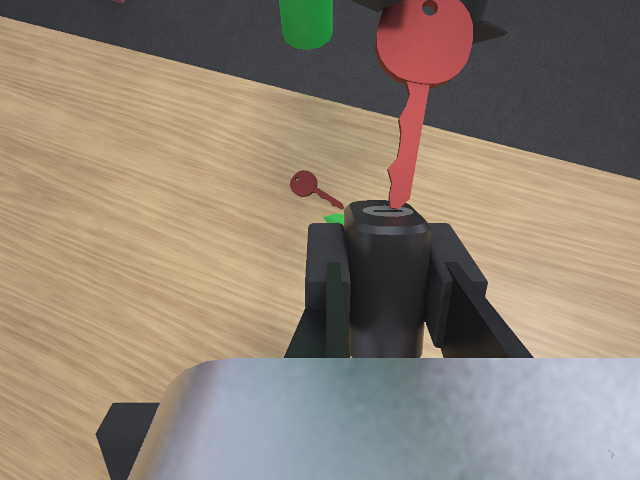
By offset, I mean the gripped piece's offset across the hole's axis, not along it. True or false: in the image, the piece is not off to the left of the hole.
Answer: True

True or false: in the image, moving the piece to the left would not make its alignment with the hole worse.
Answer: True

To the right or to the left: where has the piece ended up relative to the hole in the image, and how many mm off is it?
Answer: To the right, 1.5 mm

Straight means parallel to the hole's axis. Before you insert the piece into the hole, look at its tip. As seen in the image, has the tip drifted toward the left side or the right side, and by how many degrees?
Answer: The left side, 7.1 degrees

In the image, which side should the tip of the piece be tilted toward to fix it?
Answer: Right

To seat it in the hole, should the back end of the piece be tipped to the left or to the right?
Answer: left

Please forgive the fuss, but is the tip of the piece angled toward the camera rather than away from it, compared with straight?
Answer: Yes

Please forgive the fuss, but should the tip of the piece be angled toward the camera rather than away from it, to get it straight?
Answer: No
